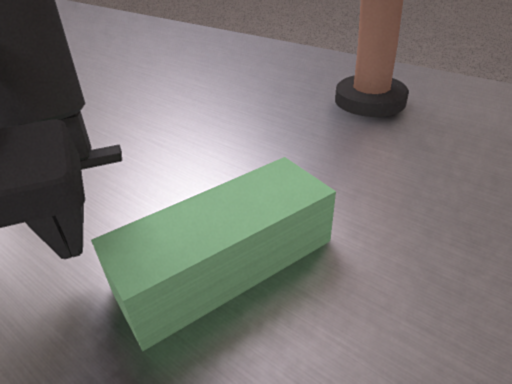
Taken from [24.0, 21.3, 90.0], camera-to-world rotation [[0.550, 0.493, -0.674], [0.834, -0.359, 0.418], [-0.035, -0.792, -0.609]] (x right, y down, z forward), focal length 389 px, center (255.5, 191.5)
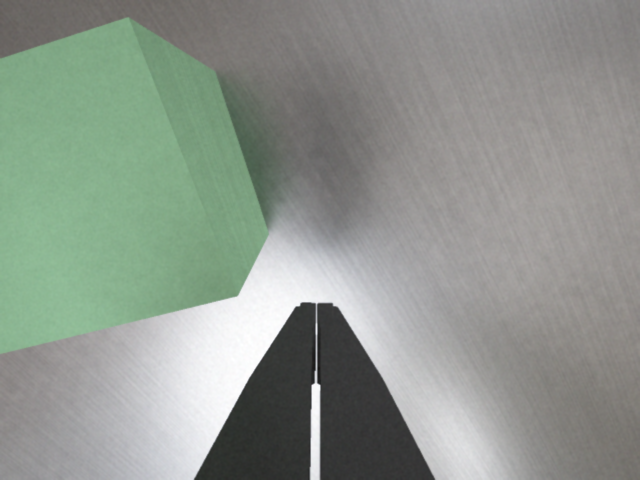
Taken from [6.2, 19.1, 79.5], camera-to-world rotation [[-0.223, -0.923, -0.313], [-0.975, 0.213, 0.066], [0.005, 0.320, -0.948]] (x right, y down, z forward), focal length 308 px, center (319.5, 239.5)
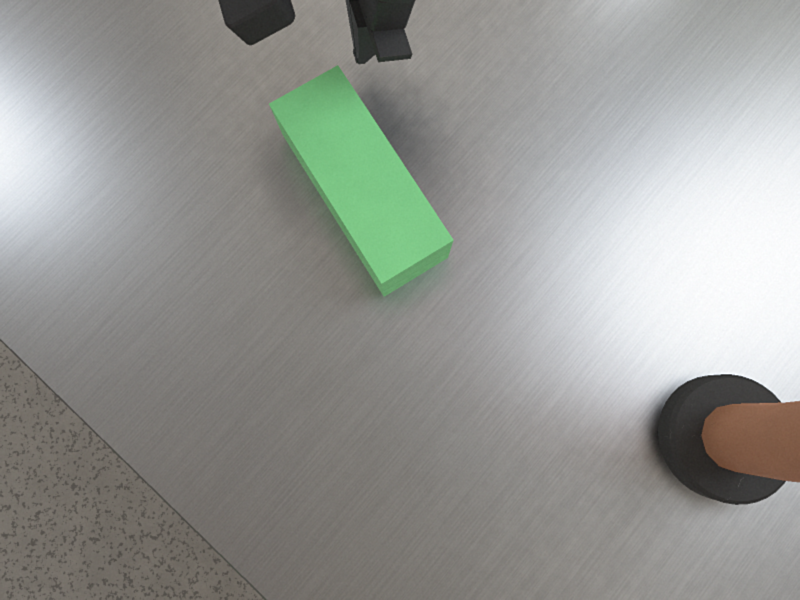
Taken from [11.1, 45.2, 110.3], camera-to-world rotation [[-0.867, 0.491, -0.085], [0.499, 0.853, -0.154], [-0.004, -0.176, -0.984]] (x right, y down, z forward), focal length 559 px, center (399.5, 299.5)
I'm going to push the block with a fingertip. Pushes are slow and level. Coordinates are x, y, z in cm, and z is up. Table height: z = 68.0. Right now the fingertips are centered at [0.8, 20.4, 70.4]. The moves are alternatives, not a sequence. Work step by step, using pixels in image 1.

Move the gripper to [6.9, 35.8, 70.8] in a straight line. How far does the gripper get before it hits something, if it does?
Path of the gripper's tip: [72, 255] to [300, 212]
Height above the table: 2.4 cm to 2.8 cm
After 4.6 cm, a finger hits the block at [152, 213].
Answer: About 4.6 cm

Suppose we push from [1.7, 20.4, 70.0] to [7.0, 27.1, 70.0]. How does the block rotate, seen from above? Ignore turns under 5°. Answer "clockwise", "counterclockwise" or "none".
Center of mass: [223, 240]
Path: [76, 266] to [198, 271]
Looking along the push, its line passes 2.5 cm right of the center of mass.
Pushing on the right turns it counterclockwise.
Answer: counterclockwise

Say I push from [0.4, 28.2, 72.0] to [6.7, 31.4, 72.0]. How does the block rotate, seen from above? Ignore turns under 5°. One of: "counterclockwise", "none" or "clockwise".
Center of mass: [223, 240]
Path: [169, 193] to [248, 222]
Looking along the push, its line passes 1.1 cm left of the center of mass.
Pushing on the left turns it clockwise.
Answer: clockwise

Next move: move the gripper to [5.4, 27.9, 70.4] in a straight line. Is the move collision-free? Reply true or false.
Path of the gripper's tip: [72, 255] to [198, 249]
Height above the table: 2.4 cm to 2.4 cm
After 3.3 cm, a finger hits the block at [131, 222].
Answer: false

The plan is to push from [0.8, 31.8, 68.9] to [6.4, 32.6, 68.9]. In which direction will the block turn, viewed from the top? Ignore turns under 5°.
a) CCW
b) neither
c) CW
Center of mass: [223, 240]
Path: [216, 210] to [262, 244]
Looking along the push, its line passes 2.7 cm left of the center of mass.
Pushing on the left turns it clockwise.
Answer: c

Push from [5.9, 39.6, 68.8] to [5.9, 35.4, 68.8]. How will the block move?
Center of mass: [223, 240]
Path: [327, 206] to [287, 226]
Looking along the push, its line passes 0.1 cm left of the center of mass.
That leaves almost no lever to turn it.
Answer: It slides along with almost no turn.

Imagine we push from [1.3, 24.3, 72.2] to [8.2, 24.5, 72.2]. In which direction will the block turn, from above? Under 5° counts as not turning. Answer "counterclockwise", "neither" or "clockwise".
Center of mass: [223, 240]
Path: [122, 218] to [163, 280]
Looking along the push, its line passes 5.3 cm right of the center of mass.
Pushing on the right turns it counterclockwise.
Answer: counterclockwise

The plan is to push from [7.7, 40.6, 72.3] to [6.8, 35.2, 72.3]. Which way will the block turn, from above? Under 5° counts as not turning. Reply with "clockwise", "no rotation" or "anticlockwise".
Center of mass: [223, 240]
Path: [356, 179] to [293, 199]
Looking along the push, its line passes 0.1 cm left of the center of mass.
That leaves almost no lever to turn it.
Answer: no rotation
